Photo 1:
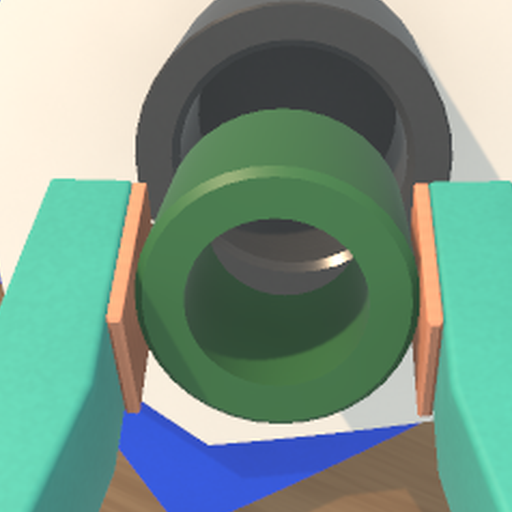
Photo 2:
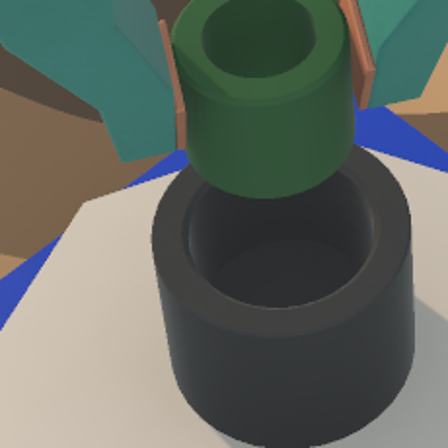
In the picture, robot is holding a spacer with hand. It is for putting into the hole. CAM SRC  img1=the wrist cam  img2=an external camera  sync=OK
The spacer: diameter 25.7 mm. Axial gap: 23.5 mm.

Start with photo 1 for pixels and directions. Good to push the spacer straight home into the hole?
Yes. It's lined up and straight, so push it straight in.
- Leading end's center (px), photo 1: [284, 224]
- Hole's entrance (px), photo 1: [293, 159]
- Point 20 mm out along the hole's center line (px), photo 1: [288, 212]
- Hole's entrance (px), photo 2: [281, 226]
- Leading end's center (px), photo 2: [269, 130]
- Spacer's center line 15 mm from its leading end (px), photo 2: [262, 62]
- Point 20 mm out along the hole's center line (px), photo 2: [272, 143]
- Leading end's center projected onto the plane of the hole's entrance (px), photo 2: [279, 228]
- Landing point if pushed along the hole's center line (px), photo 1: [290, 161]
